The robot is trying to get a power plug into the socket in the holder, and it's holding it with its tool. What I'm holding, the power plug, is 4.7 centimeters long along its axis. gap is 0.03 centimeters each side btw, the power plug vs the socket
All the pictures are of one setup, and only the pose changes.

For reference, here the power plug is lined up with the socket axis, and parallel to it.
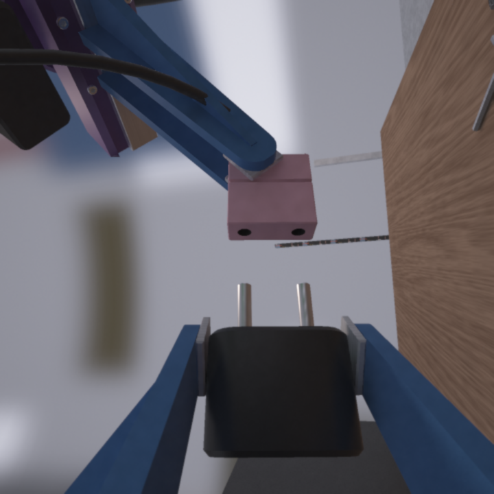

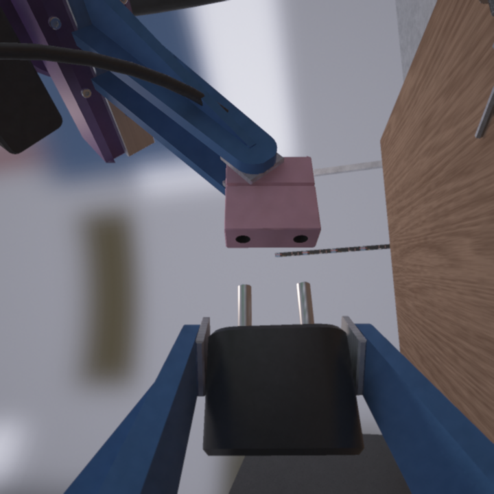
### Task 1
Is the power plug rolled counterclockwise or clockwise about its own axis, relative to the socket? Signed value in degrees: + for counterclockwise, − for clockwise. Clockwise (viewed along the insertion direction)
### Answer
4.7
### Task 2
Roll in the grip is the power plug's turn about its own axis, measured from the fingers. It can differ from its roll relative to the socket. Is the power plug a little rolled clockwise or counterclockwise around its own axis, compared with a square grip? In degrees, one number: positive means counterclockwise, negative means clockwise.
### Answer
4.7
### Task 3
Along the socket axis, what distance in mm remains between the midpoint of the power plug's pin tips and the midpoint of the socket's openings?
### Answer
13.3 mm

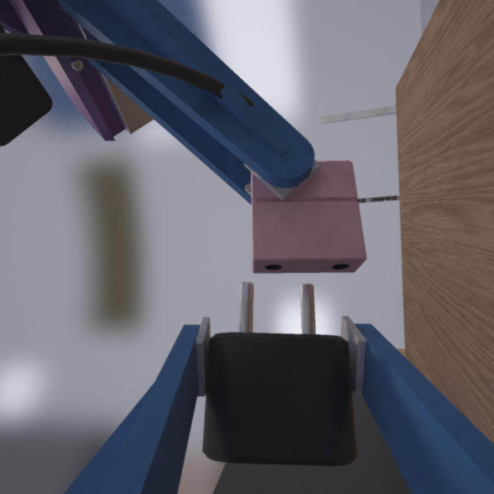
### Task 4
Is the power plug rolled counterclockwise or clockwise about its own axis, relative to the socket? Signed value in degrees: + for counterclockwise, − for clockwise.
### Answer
-0.6
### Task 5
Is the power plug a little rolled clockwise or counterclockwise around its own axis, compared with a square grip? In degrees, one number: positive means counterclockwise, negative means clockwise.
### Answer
0.0
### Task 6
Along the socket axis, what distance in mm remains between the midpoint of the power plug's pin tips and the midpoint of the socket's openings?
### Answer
1.0 mm

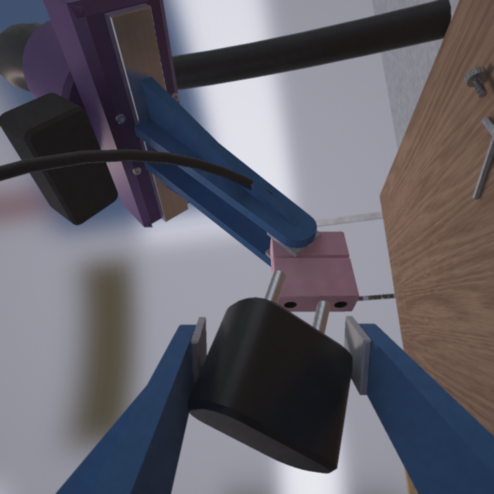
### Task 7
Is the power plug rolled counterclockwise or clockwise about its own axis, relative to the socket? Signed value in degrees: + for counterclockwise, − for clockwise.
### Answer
-31.3
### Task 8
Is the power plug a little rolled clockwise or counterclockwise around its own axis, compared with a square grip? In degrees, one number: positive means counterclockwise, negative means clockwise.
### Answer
-31.4
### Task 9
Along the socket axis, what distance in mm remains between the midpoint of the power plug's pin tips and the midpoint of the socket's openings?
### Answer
3.8 mm

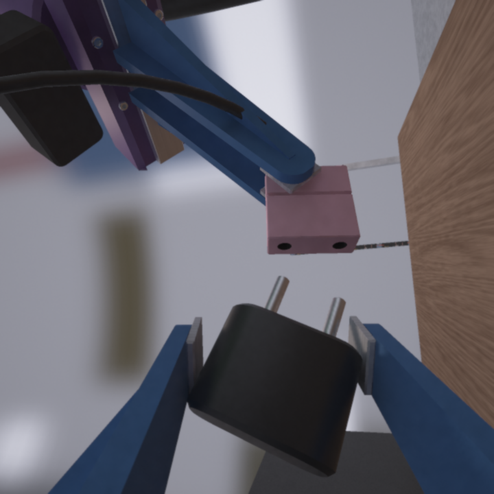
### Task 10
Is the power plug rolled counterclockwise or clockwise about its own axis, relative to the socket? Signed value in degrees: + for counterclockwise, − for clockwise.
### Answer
-2.3
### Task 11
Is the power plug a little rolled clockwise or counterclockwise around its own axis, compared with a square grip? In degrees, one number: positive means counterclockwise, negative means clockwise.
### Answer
-0.8
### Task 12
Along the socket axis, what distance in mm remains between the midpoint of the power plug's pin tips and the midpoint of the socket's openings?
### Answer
15.5 mm

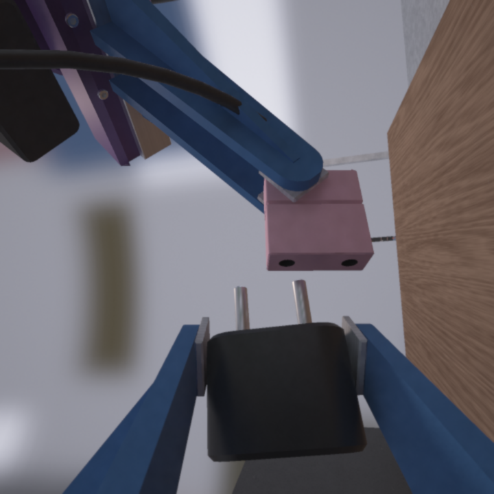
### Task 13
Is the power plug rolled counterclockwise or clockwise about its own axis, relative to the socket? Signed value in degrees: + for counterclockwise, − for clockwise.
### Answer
8.0
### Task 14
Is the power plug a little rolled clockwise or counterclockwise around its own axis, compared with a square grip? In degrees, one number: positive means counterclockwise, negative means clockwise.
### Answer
8.0
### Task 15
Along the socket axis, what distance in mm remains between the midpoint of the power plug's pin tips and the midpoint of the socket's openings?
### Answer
2.7 mm

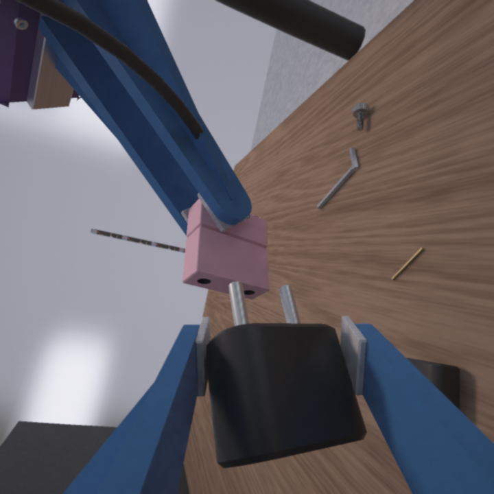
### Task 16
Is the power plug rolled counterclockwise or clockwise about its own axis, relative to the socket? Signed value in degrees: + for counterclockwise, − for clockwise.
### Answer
6.4
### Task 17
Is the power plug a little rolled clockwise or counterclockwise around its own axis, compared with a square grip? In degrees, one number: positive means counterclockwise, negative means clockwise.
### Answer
-28.1
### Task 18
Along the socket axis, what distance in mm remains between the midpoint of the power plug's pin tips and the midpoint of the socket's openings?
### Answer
4.7 mm
